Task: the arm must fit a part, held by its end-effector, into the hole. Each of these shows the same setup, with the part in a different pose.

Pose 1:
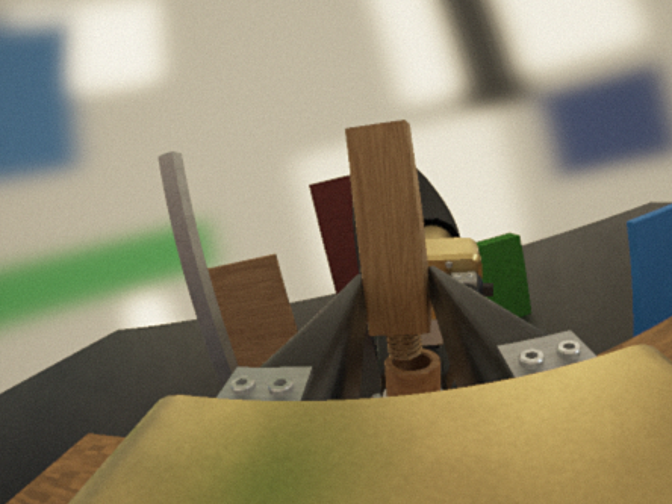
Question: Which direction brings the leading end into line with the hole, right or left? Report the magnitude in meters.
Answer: 0.003 m right

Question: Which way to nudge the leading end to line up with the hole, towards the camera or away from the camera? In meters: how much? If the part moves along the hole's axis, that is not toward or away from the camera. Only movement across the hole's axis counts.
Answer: 0.002 m towards

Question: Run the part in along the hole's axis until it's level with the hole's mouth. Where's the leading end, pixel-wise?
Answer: (405, 358)

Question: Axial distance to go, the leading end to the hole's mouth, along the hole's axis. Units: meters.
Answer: 0.003 m

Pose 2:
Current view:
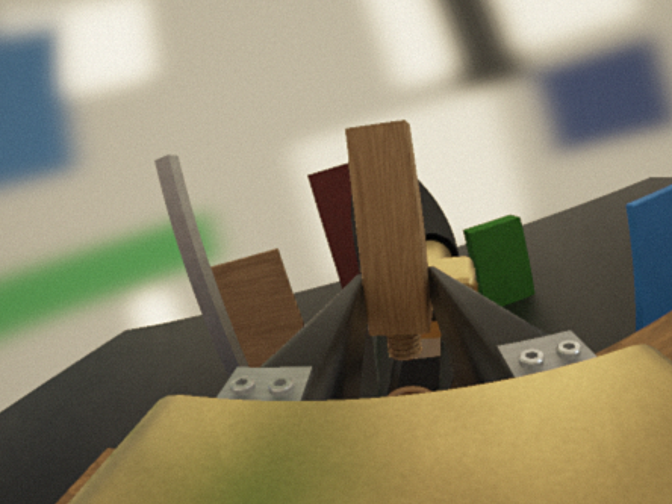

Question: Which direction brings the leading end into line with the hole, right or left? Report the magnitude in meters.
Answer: 0.000 m

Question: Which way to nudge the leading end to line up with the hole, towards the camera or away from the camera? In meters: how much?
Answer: 0.000 m

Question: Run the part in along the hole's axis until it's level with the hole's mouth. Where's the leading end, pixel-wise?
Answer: (409, 400)

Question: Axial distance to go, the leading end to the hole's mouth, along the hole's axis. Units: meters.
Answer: 0.029 m

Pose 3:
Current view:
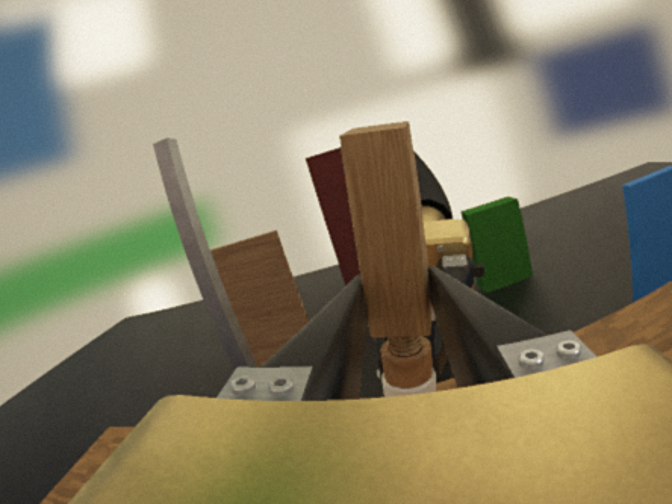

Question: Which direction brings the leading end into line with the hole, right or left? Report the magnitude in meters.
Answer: 0.000 m

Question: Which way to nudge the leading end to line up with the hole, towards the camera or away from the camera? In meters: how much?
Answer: 0.009 m away

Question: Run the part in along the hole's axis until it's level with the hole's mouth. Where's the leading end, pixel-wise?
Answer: (407, 356)

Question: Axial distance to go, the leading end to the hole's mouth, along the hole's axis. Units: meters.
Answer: 0.006 m

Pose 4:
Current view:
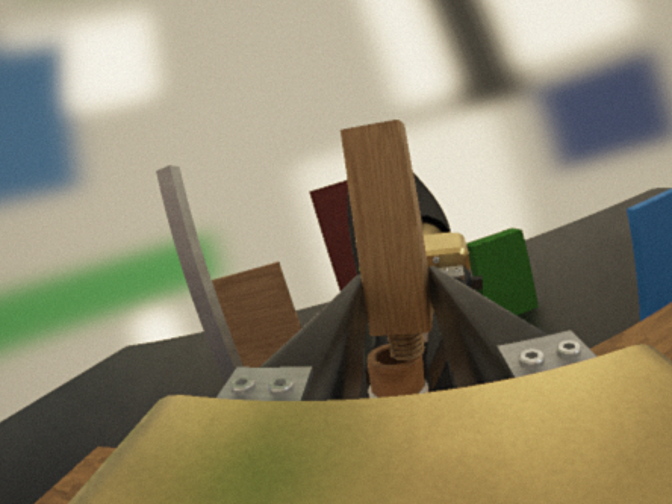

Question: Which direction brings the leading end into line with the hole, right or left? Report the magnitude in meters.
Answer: 0.006 m left

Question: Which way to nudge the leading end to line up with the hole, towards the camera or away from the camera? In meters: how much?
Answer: 0.000 m

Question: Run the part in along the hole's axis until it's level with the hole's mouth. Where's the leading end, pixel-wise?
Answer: (407, 353)

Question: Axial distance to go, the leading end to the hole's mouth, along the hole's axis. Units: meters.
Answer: 0.000 m

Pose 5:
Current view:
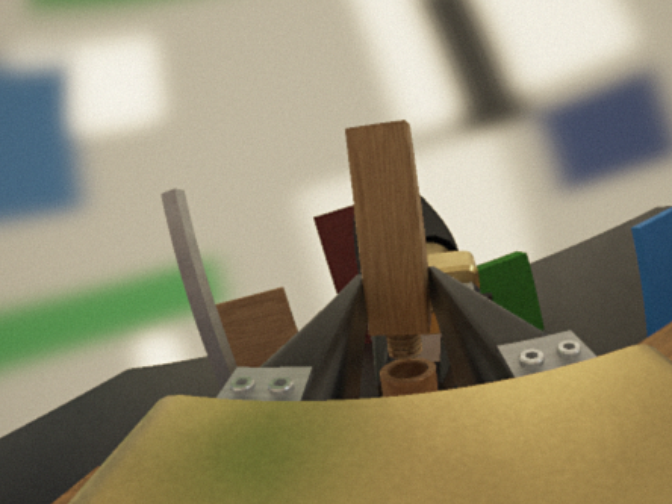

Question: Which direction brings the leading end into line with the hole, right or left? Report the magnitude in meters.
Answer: 0.000 m

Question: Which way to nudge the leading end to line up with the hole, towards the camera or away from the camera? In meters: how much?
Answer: 0.005 m towards

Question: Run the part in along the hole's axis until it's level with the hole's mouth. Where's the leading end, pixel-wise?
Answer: (406, 364)

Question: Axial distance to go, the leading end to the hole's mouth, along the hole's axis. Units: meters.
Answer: 0.006 m

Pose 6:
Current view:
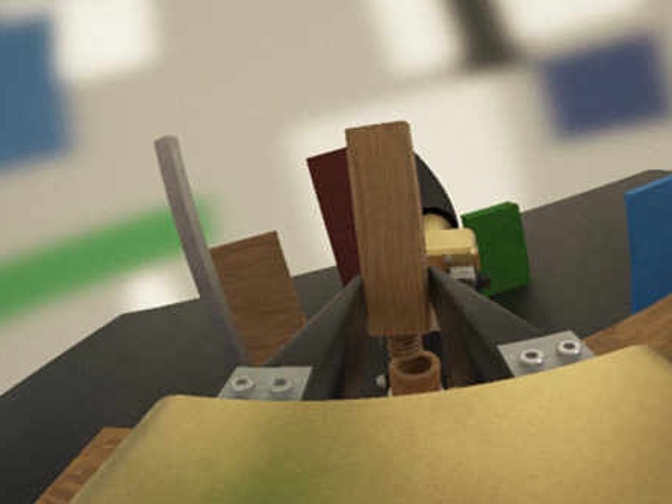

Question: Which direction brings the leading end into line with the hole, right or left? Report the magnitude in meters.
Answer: 0.004 m right

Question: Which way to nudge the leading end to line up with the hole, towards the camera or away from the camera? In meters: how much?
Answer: 0.007 m away

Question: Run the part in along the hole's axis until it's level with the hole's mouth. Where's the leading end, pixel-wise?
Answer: (406, 371)

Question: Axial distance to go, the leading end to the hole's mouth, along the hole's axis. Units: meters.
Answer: 0.012 m

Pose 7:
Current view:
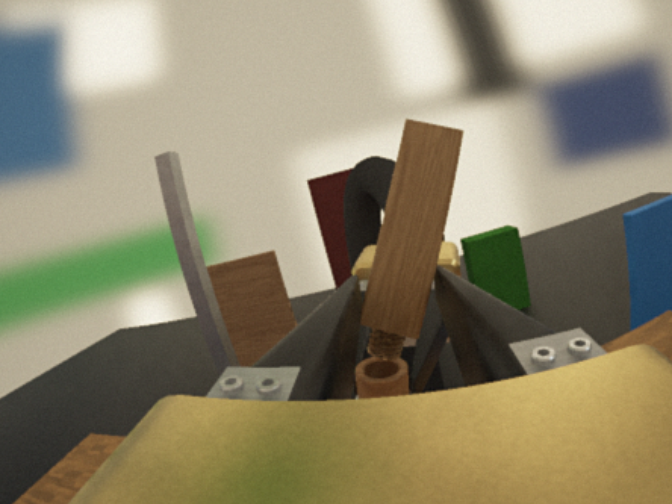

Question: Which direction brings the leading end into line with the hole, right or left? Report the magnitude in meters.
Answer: 0.002 m left

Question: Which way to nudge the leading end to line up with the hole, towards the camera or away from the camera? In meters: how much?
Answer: 0.005 m away

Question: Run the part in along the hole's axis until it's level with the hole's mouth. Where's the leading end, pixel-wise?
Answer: (385, 373)

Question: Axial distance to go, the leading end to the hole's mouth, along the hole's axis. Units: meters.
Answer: 0.011 m
